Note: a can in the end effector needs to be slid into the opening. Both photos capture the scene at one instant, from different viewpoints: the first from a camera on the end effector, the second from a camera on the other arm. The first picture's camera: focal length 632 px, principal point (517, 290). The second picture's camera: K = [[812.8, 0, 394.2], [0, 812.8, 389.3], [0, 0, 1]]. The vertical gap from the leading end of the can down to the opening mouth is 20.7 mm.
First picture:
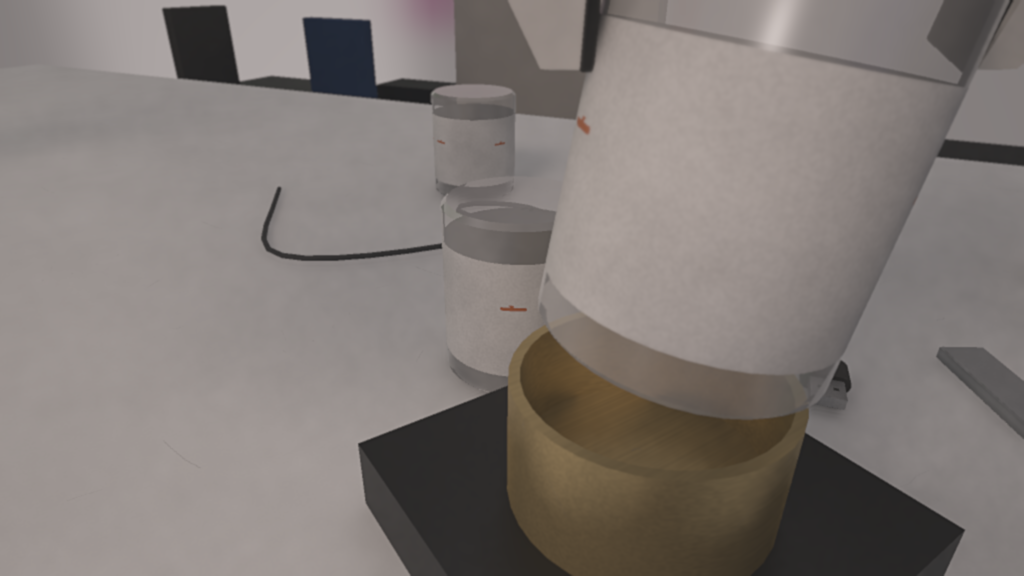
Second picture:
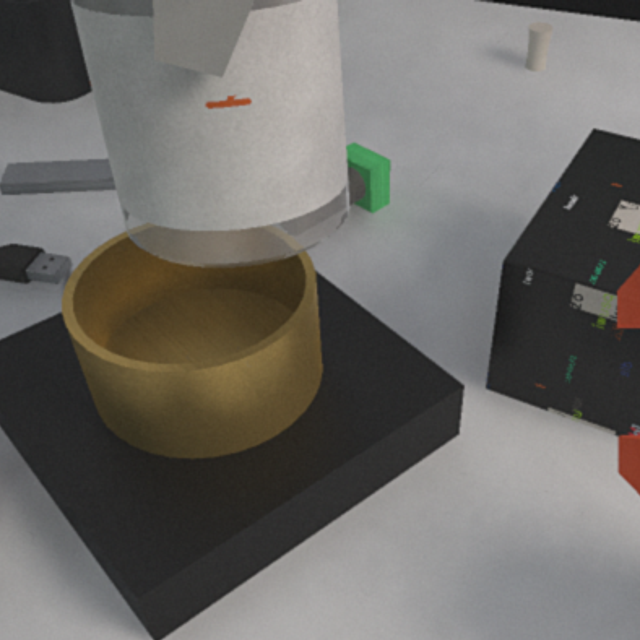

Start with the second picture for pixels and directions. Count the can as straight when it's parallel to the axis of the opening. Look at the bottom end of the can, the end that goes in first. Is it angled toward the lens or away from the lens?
toward
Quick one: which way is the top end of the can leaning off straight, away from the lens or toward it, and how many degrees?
Away from the lens, 9.4°
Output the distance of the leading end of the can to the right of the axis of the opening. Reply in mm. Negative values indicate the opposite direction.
15.5
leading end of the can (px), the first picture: (675, 335)
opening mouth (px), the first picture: (652, 376)
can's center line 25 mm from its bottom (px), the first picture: (714, 217)
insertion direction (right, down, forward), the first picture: [-0.01, 0.89, 0.45]
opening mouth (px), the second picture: (191, 284)
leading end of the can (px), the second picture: (240, 218)
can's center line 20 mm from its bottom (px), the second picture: (229, 142)
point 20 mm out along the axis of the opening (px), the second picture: (178, 222)
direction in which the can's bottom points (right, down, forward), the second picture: [0.02, 0.80, 0.60]
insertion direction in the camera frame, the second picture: [-0.01, 0.69, 0.72]
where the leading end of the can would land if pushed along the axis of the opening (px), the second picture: (249, 282)
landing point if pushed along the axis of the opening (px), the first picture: (663, 419)
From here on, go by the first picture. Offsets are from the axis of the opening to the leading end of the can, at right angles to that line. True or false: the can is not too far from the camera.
True
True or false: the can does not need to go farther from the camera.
False
